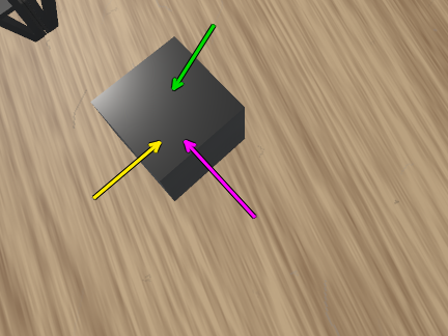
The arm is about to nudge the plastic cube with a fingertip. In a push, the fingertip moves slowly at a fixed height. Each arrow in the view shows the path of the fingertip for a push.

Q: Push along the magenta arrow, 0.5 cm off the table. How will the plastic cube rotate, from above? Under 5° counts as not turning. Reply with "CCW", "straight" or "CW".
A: straight
